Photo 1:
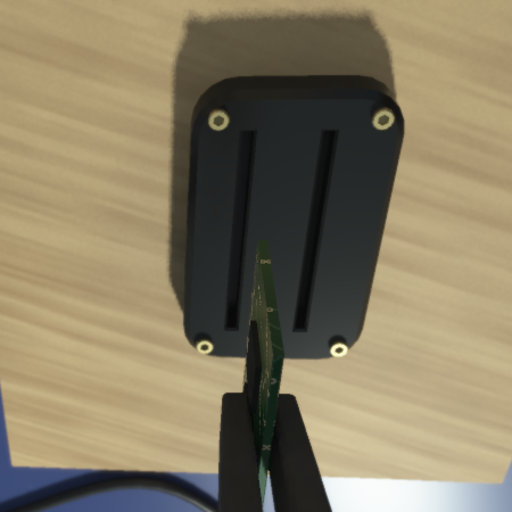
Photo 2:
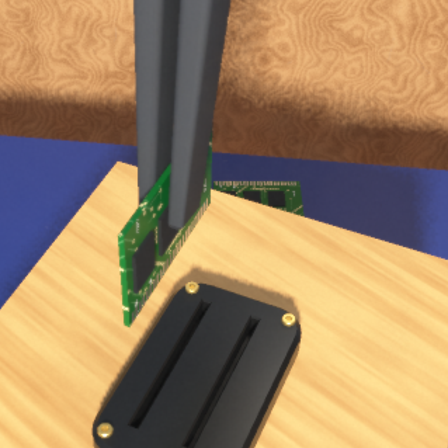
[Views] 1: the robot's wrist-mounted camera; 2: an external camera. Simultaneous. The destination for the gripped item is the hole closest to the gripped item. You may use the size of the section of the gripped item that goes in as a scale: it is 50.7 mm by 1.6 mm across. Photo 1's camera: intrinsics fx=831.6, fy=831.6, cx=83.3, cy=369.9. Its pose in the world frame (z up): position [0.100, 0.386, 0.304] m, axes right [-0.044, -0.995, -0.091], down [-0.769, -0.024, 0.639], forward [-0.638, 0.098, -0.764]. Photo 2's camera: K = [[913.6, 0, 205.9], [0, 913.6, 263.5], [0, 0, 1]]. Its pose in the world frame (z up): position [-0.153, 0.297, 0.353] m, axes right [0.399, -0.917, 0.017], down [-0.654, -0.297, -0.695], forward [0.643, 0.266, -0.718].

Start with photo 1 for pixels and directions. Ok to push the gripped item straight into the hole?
Yes. It's lined up and straight, so guide it straight in.
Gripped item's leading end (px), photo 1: [250, 355]
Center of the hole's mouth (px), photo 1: [239, 239]
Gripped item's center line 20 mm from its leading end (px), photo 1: [257, 428]
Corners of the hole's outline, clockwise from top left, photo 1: [242, 132], [254, 132], [236, 329], [226, 328]
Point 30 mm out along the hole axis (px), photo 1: [246, 316]
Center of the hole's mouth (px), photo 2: [172, 359]
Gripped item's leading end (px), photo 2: [170, 260]
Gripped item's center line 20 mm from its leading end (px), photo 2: [169, 205]
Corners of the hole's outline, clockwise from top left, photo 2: [202, 300], [209, 302], [137, 427], [129, 424]
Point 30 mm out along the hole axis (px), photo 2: [171, 292]
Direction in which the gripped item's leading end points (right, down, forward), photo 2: [-0.02, 0.69, 0.72]
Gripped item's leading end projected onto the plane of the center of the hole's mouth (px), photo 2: [171, 359]
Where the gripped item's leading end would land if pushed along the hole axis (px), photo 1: [238, 239]

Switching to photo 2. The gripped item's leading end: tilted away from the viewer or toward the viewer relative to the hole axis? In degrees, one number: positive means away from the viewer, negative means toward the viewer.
0
